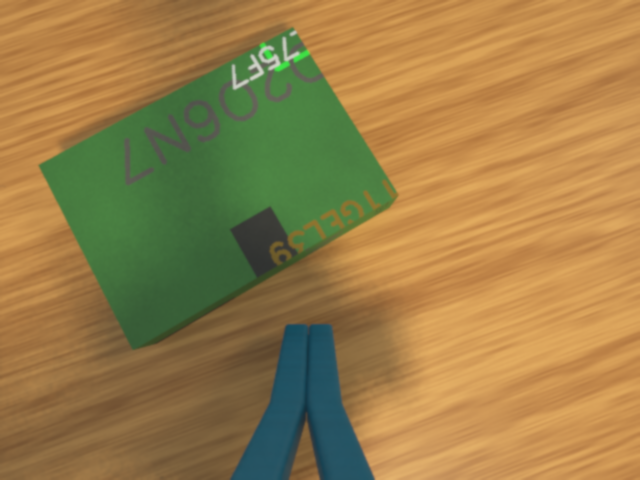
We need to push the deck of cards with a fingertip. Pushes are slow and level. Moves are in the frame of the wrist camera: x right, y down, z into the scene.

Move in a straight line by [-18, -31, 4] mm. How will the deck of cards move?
It slides along with almost no turn.

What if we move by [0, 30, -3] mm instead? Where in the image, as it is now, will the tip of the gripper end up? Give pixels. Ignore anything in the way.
[308, 436]
